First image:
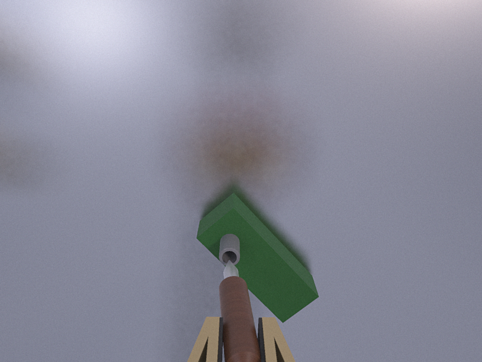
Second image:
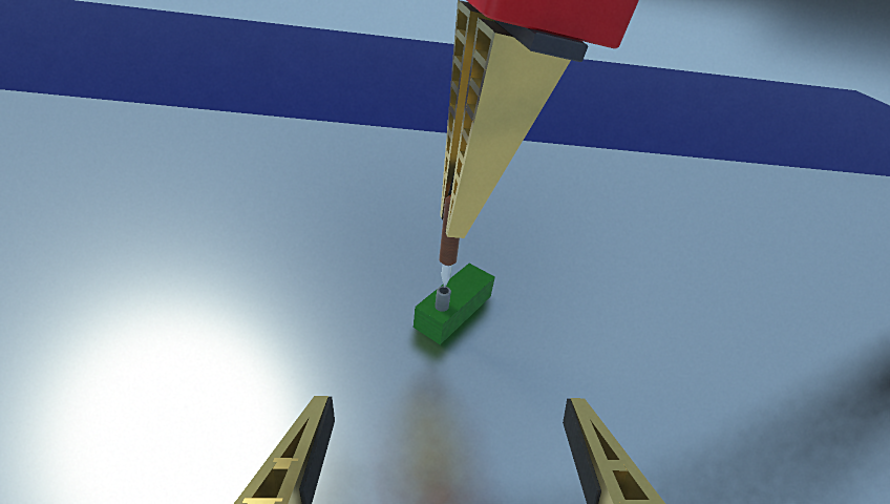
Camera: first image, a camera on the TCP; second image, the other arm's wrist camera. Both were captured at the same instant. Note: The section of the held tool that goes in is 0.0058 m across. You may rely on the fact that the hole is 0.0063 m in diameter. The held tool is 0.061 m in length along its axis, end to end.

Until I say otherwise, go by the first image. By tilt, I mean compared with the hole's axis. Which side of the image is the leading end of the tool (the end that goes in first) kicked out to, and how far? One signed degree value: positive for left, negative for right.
5°
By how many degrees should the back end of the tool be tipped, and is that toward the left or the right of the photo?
5°, toward the left.
